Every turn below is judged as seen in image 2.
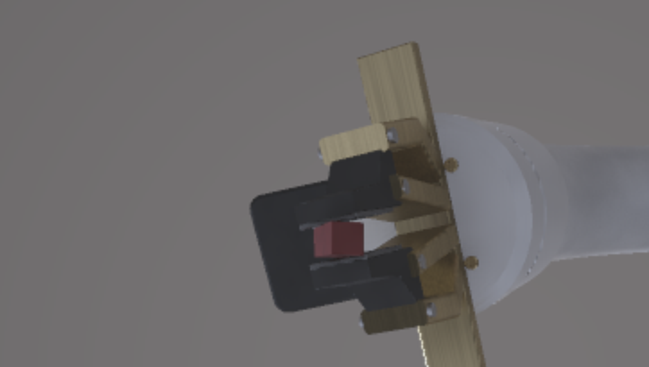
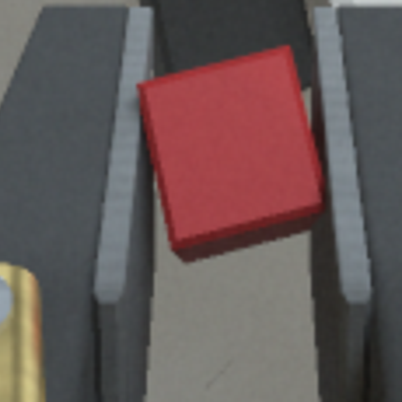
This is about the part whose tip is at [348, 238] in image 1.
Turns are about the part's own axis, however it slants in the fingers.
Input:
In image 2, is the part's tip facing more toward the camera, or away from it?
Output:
Away
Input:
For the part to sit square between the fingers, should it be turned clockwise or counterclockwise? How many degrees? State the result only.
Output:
Clockwise, 13.6°
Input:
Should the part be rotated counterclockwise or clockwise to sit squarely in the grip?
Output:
Clockwise
